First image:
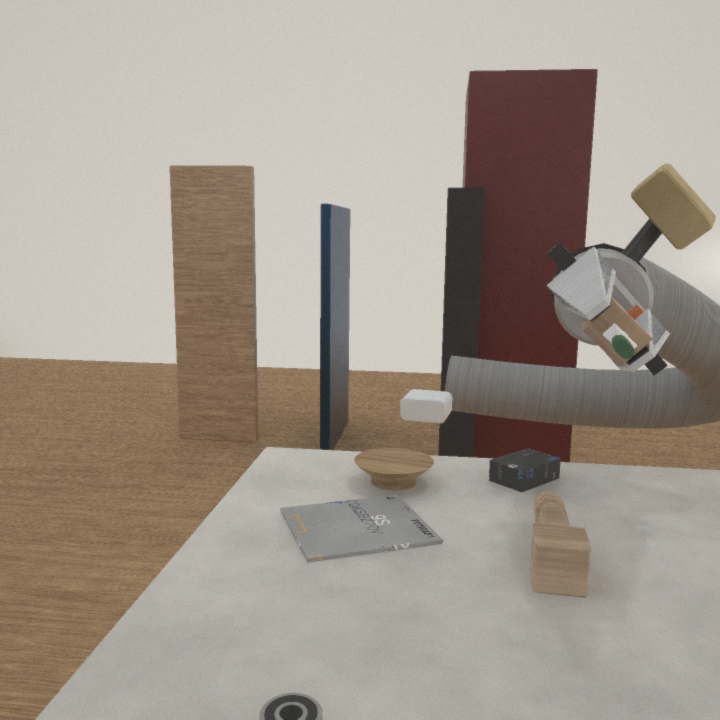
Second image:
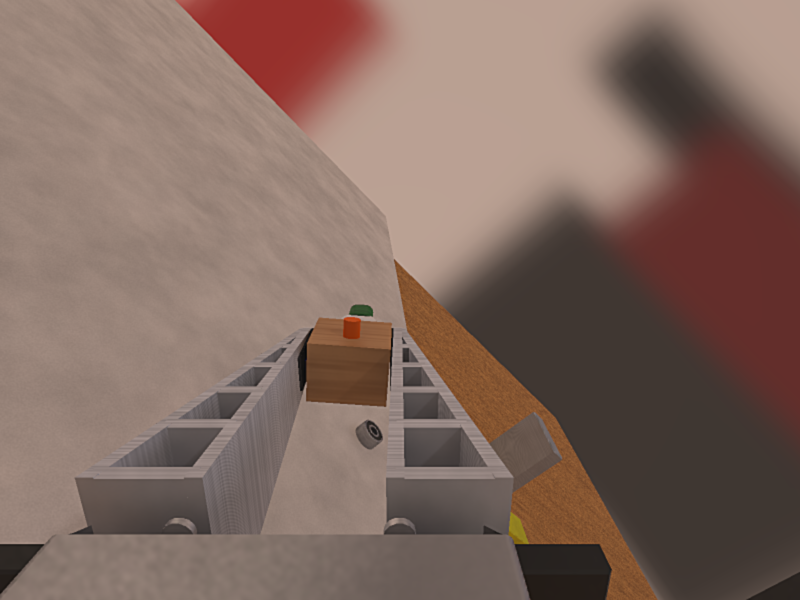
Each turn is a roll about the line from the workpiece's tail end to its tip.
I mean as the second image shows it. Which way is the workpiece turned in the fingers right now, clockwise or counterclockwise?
Clockwise
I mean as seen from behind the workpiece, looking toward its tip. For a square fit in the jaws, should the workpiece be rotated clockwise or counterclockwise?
Counterclockwise
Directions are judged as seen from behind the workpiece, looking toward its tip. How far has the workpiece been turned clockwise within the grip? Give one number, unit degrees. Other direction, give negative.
5
